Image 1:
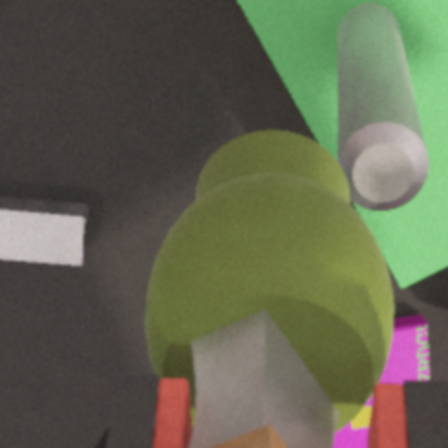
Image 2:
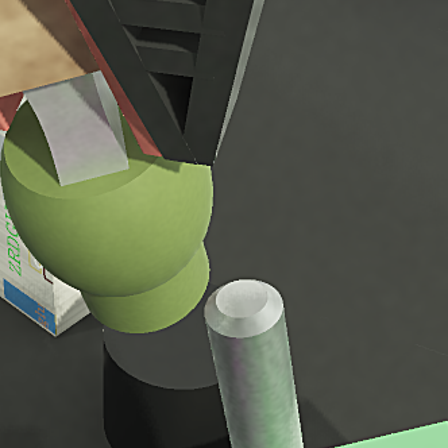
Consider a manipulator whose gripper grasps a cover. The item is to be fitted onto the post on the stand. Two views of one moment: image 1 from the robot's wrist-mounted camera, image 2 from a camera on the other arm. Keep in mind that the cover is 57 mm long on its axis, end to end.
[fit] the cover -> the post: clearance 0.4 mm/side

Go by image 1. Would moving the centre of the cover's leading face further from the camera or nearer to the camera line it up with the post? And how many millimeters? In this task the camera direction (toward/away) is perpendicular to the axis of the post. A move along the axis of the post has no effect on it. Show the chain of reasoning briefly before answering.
Image 1: leading end at [272, 198], post at [383, 173]
Image 2: leading end at [145, 277], post at [241, 298]
Let g be the gap along the axis, d the offset away from image 1's camera, and s the offset to the right in image 1
s ≈ -11.6 mm
In image 1 it looks 0.9 mm out along the axis: 0.34 g + 0.93 d + 0.15 s = 0.9
In image 2 it looks 4.4 mm out along the axis: 0.7 g - 0.64 d - 0.3 s = 4.4
Solving: g = 2.9 mm, d = 1.8 mm
Final answer: Nearer, 1.8 mm
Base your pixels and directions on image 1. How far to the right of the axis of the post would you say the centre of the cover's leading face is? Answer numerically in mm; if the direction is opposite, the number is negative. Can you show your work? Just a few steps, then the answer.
Leading end at [272, 198], post at [383, 173]
Gap along the axis ≈ 2.9 mm
Pushed straight on, it lands at [274, 188]
Its miss has a component of 108.8 px to the left
Scale that way ≈ 9.37 px/mm
Offset = 108.8 / 9.37 = 11.6 mm
Final answer: -11.6
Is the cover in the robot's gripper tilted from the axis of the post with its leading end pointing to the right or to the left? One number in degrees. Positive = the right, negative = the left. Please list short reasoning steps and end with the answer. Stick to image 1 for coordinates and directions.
Leading end at [272, 198]
30 mm back along its center line: [267, 393]
If it were straight, that would be at [253, 334]
The difference has a component of 12.4 px to the right
At about 12.05 px/mm, that's 12.4 / 12.05 = 1.0 mm
Its tail end leans asin(1.0 / 30) = 2° that way, so its leading end points to the left
Final answer: -2
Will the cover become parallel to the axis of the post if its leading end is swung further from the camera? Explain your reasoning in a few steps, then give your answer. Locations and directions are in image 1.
Leading end at [272, 198]
30 mm back along its center line: [267, 393]
If it were straight, that would be at [253, 334]
The difference has a component of 63.3 px further from the camera
At about 10.44 px/mm, that's 63.3 / 10.44 = 6.1 mm
Its tail end leans asin(6.1 / 30) = 12° that way, so its leading end points nearer to the camera
Final answer: Yes
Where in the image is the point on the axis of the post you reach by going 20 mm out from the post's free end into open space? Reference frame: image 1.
[391, 250]
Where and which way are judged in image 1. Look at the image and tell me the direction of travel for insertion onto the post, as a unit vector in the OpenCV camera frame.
[0.06, -0.57, 0.82]
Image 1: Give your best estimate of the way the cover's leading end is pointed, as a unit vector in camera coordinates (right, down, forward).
[0.02, -0.73, 0.69]
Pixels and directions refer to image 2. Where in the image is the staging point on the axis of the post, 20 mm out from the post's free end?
[219, 172]
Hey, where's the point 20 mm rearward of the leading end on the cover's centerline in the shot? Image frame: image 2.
[106, 177]
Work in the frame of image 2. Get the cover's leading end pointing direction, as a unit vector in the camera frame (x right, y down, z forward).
[0.19, 0.62, 0.76]
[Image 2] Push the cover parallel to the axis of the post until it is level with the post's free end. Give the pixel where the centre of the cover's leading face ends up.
[150, 294]
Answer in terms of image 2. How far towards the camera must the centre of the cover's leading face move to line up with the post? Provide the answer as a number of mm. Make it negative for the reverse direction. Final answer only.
4.0
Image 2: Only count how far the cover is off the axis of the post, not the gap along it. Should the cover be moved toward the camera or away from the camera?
toward the camera
